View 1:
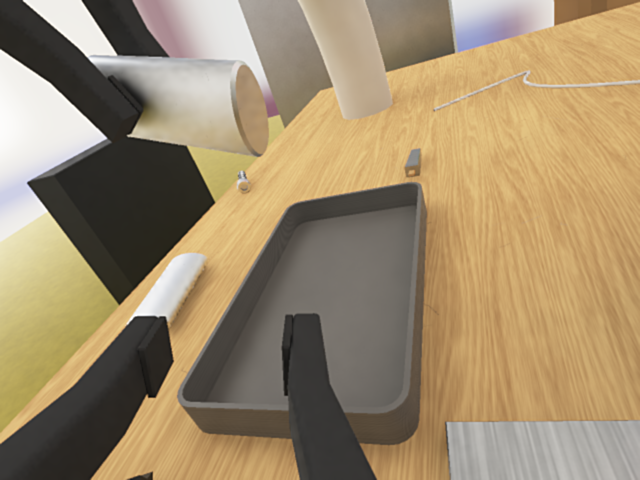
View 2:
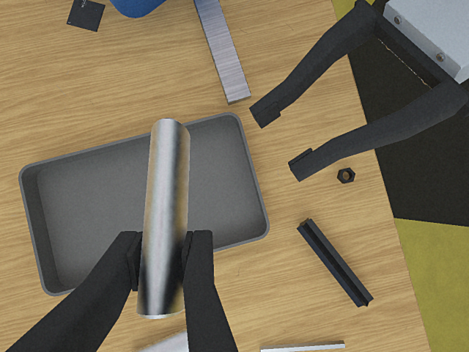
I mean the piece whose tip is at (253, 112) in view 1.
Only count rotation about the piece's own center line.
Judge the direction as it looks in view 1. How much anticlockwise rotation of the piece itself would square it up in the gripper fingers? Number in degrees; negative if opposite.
-6
